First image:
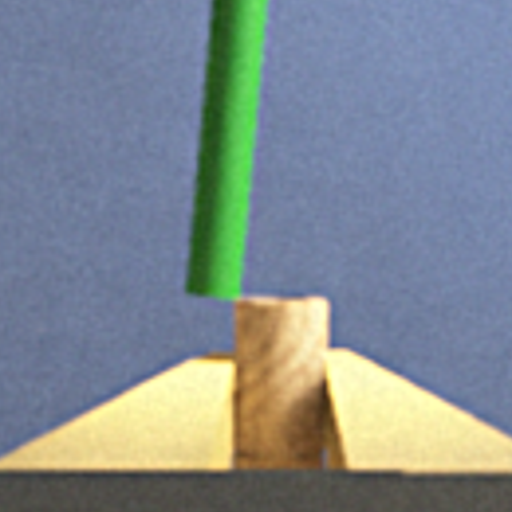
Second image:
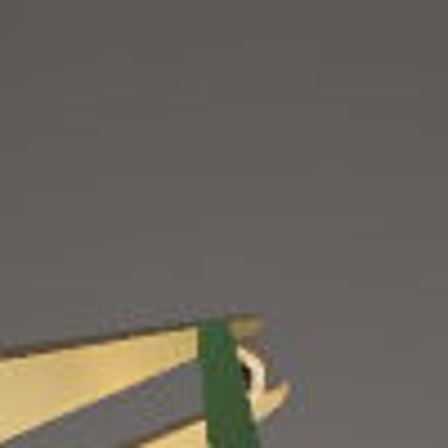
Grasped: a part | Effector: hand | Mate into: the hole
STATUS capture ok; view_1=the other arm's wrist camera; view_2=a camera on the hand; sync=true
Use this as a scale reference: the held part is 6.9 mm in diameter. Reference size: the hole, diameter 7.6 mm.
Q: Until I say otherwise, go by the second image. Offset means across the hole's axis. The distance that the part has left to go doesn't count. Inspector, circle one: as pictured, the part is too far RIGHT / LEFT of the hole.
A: Left

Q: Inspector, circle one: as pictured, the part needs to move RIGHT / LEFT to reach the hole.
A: Right

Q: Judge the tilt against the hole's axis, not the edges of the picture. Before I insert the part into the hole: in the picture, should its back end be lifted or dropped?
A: Lifted

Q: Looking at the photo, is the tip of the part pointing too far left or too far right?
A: It's pointing too far left.

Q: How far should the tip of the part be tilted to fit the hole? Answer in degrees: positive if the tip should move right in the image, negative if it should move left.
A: +2.4°

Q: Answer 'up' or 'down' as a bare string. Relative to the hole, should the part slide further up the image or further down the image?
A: down
